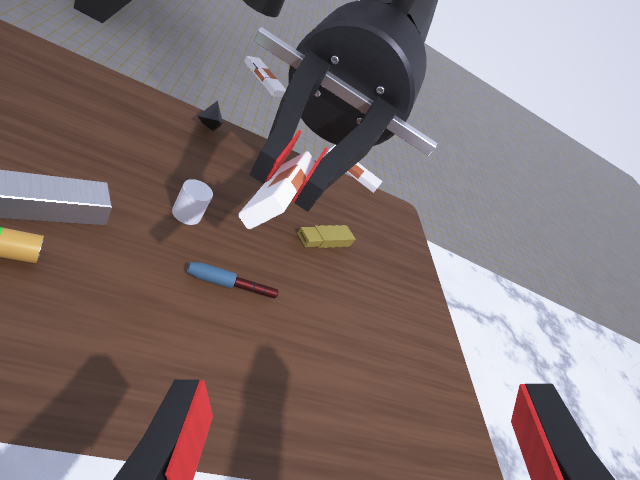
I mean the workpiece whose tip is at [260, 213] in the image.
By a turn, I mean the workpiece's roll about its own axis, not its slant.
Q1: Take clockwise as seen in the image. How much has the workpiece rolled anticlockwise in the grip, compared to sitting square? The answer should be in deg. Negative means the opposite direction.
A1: -28
